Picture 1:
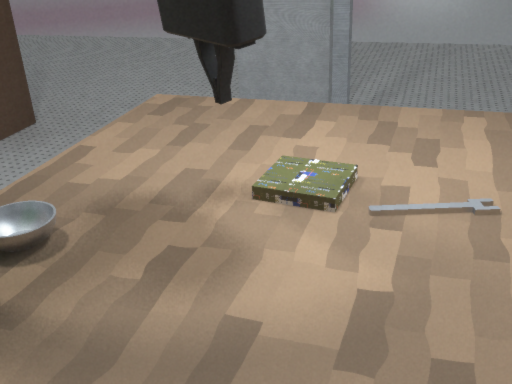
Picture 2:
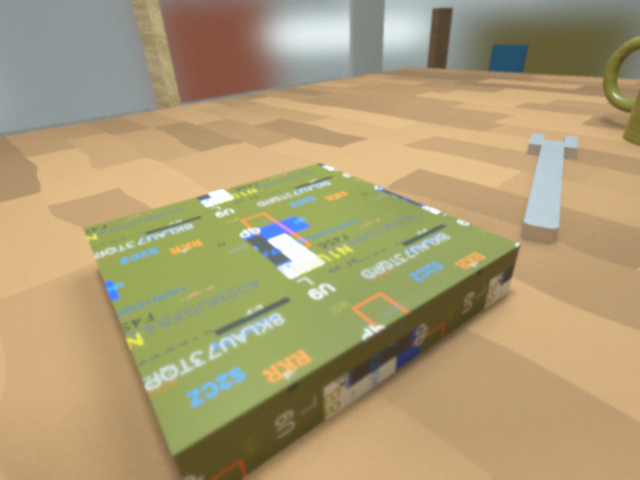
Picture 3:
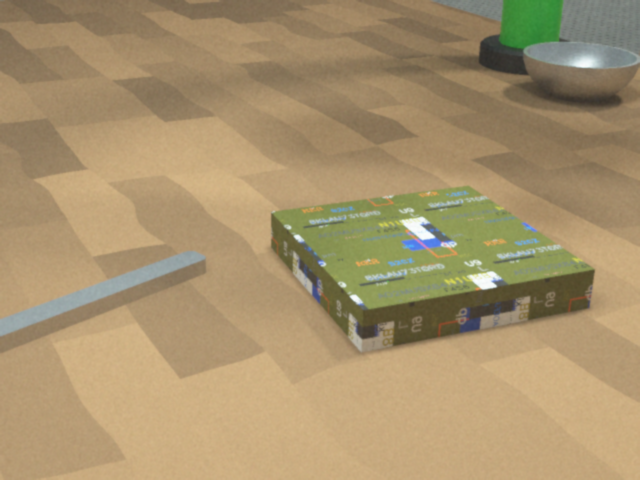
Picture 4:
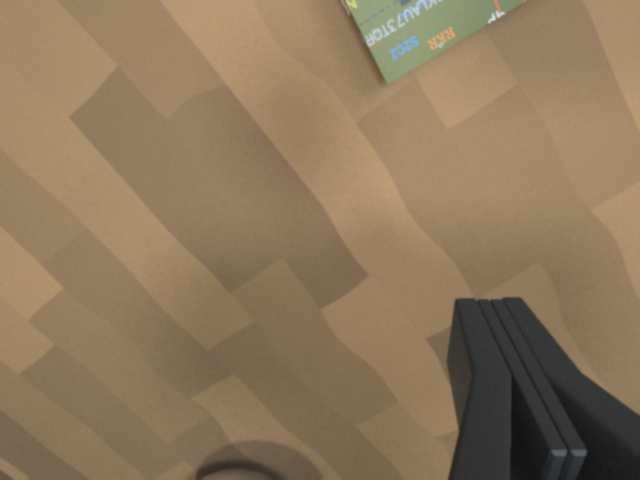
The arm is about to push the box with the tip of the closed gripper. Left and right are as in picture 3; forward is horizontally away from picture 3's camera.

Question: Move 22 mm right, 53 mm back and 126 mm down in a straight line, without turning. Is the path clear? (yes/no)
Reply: yes
